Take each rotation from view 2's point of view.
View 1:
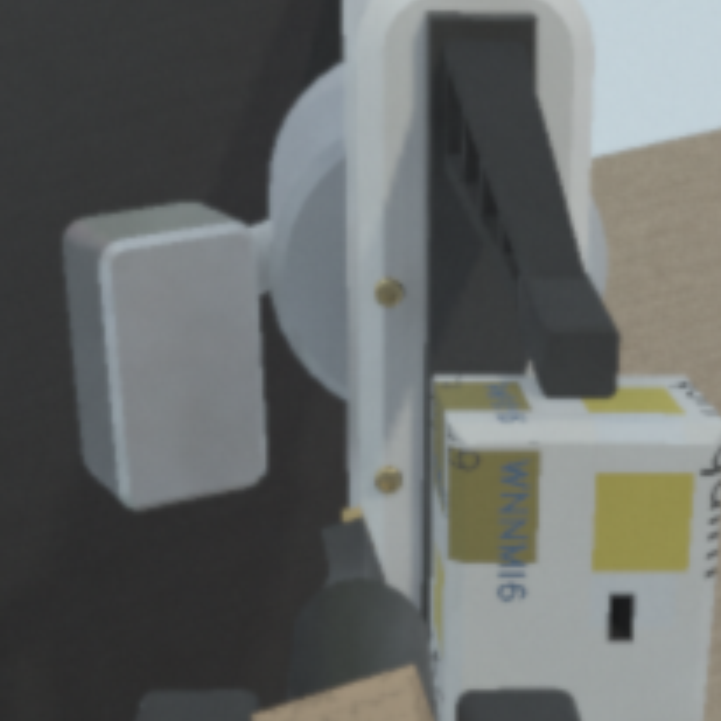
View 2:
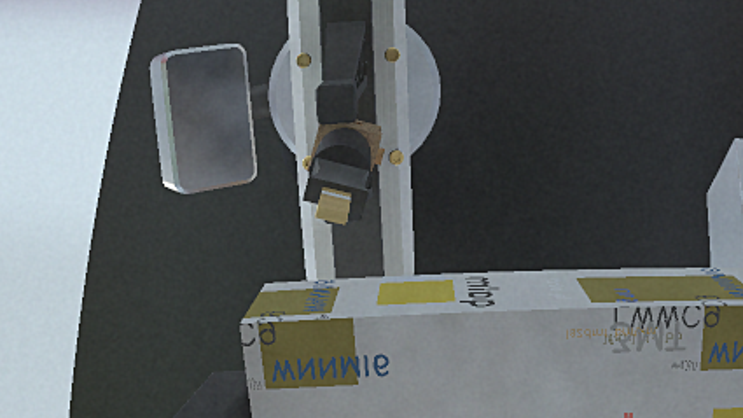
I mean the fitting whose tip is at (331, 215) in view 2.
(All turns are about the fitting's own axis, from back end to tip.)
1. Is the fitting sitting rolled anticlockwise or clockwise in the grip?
Clockwise

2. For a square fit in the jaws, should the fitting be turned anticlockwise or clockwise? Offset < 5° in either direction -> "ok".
Anticlockwise
